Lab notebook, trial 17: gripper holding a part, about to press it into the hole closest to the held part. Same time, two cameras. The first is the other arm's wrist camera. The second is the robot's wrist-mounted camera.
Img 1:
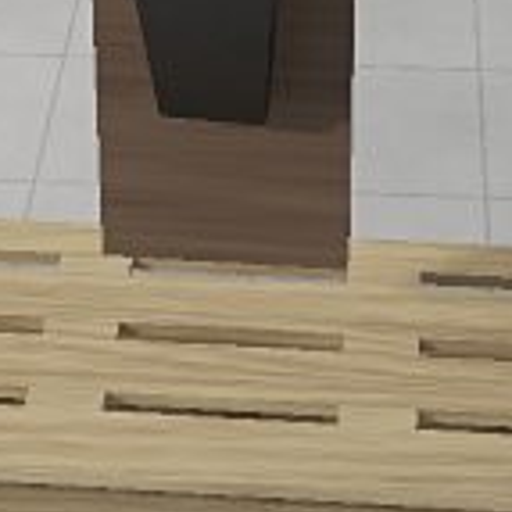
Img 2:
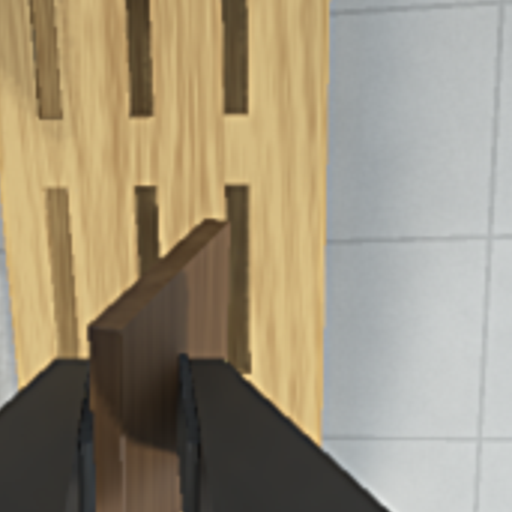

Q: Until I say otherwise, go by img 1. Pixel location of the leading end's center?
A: (225, 257)

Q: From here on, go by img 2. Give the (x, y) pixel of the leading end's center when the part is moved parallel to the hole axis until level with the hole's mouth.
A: (227, 277)

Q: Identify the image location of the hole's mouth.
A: (237, 282)

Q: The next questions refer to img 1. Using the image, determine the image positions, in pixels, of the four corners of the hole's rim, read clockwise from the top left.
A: (105, 390), (338, 404), (337, 424), (101, 410)

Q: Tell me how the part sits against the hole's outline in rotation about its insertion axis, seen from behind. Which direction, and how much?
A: Clockwise, 3 degrees

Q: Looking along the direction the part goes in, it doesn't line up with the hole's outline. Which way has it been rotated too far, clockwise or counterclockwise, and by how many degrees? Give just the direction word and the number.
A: clockwise 3

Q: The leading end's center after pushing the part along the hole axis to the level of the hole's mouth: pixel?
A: (227, 399)

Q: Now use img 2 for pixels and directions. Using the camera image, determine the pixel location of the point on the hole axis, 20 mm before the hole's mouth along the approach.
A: (231, 314)

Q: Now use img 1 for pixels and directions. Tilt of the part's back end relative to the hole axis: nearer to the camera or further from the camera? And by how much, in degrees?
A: Further, 11°

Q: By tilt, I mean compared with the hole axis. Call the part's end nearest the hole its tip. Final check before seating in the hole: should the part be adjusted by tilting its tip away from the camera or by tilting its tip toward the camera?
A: It should be adjusted by tilting its tip 11° away from the camera.

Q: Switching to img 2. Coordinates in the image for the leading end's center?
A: (215, 330)

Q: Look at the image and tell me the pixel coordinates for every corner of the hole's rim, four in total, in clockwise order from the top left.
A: (223, 184), (249, 183), (250, 373), (227, 373)

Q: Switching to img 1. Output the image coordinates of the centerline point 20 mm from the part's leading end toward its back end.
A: (224, 145)

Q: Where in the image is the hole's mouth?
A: (220, 407)

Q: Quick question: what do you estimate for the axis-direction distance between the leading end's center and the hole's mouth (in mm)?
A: 31.6 mm

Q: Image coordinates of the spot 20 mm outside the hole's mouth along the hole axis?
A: (219, 319)

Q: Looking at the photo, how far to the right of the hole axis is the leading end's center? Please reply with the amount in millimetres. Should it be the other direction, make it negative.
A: 1.2

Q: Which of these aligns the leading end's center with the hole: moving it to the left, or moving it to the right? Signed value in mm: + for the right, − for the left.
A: -1.2

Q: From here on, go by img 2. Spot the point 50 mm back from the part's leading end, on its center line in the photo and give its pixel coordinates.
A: (111, 468)

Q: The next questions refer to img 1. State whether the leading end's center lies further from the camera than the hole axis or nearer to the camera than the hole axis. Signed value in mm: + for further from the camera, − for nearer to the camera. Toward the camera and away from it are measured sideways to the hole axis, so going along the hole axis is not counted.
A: 2.0

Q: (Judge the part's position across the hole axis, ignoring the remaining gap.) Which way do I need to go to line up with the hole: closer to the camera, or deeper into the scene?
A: Closer to the camera.

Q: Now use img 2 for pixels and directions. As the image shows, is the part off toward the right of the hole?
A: No

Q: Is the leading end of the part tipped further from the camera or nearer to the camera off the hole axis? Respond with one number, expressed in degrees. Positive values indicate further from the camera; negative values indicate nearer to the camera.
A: -3

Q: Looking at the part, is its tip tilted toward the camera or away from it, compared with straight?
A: toward
